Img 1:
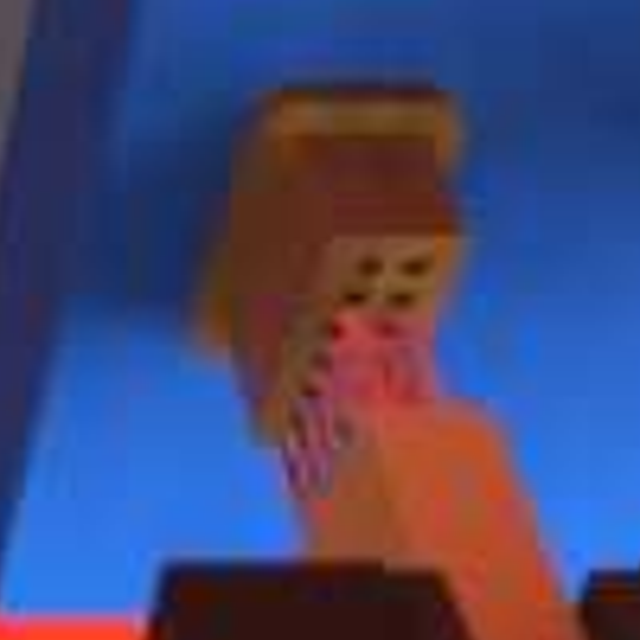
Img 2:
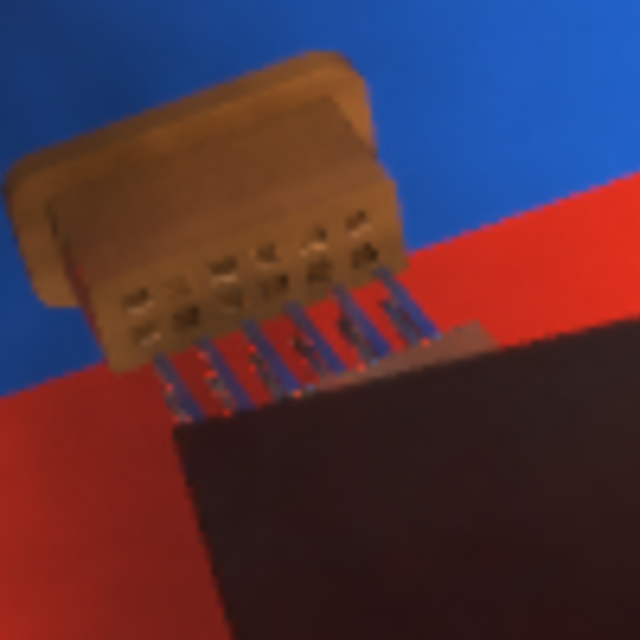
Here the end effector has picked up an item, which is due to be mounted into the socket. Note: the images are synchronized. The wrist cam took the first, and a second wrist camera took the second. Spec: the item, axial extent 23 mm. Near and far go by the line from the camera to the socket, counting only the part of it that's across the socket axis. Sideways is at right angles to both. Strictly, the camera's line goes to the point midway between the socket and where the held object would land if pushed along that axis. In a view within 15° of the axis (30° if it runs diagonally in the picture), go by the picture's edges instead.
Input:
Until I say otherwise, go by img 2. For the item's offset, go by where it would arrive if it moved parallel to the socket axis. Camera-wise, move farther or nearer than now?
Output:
Nearer
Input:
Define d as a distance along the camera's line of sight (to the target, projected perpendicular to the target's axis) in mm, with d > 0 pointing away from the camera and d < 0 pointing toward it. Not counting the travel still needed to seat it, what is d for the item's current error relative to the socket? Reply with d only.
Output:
1.7
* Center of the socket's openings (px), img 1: [358, 348]
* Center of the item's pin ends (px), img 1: [339, 386]
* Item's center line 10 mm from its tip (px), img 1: [394, 548]
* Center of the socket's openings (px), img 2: [249, 279]
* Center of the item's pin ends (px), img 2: [273, 332]
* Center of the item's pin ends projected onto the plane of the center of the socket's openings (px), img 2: [254, 300]
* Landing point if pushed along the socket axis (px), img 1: [326, 347]
